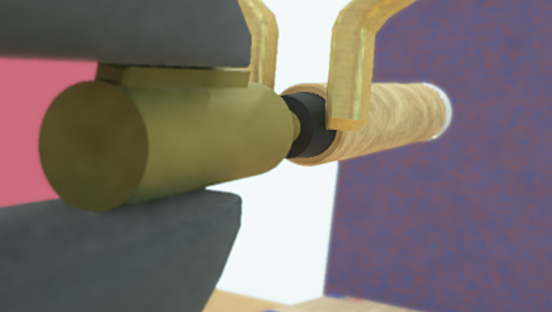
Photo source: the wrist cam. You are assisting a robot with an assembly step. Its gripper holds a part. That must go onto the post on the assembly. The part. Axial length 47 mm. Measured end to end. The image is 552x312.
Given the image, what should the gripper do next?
It's lined up and straight, so guide it straight on.
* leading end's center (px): (249, 128)
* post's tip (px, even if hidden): (267, 128)
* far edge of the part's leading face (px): (207, 133)
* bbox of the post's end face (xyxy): [257, 117, 277, 139]
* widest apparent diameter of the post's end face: 22 px
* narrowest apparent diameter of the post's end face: 20 px
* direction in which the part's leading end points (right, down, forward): [0.46, 0.04, 0.89]
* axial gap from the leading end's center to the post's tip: 7 mm
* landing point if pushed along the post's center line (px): (267, 127)
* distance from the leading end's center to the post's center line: 0 mm
